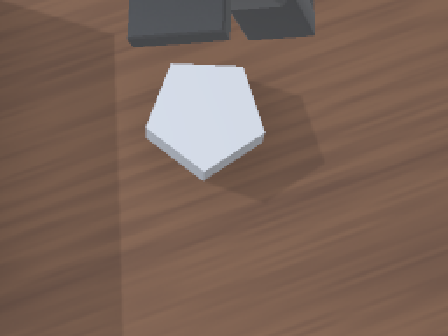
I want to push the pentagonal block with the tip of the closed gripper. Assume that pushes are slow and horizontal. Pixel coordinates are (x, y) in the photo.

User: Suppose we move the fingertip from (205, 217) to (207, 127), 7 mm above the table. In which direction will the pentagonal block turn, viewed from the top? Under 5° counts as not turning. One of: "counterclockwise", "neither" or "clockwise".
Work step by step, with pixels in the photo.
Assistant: In the photo, it goes mostly up.
The center of mass is at (205, 116).
The push's line passes through the center of mass.
Pushing up, through the center of mass, slides it with almost no turn.
Answer: neither
